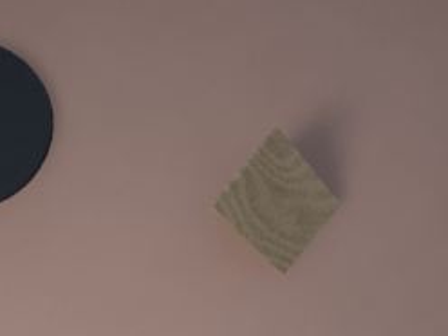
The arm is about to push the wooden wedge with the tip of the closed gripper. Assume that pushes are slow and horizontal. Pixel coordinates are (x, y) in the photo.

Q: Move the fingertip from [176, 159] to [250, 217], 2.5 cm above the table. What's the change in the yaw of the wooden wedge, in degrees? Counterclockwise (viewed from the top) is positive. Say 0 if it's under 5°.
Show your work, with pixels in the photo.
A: In the photo, it goes mostly right.
The center of mass is at [269, 199].
The push's line passes below the center of mass.
Pushing right, below the center of mass, turns it counterclockwise.
Answer: 47
